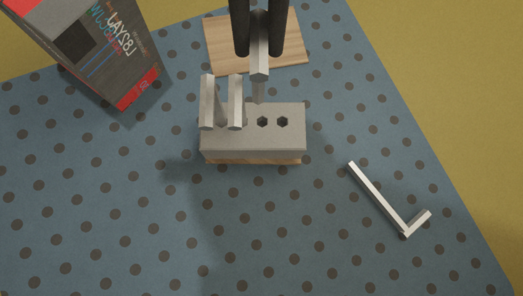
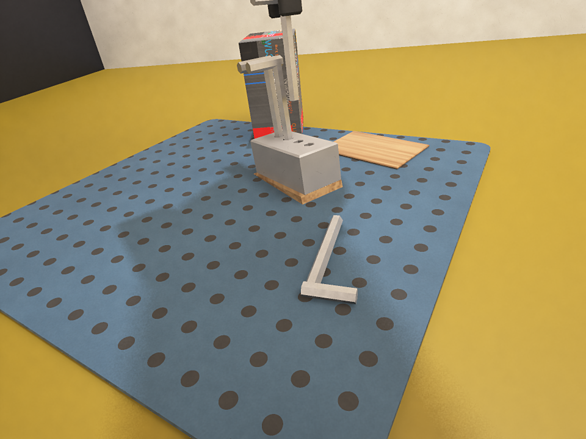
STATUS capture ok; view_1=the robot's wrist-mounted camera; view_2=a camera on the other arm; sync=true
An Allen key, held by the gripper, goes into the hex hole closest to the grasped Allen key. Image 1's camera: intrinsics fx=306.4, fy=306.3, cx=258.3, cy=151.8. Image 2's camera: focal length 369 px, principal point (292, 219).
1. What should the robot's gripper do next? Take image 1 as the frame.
Tilt the Allen key's back end 2.4 degrees toward the viewer, pivoting on its tip. Move the Allen key 2.1 mm to the right and 2.8 mm toward the viewer. Then guide it straight in.
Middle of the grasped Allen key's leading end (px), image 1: (258, 99)
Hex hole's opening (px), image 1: (262, 121)
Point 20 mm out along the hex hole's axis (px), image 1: (262, 108)
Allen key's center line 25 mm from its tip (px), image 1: (258, 71)
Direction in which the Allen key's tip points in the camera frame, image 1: [-0.01, 0.27, 0.96]
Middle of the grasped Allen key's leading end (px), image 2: (294, 100)
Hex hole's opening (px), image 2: (298, 141)
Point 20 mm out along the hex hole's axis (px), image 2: (293, 108)
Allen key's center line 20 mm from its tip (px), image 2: (290, 64)
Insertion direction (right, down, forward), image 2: [0.15, 0.87, 0.47]
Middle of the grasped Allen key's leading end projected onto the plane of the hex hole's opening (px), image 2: (299, 139)
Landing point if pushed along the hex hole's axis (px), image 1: (258, 116)
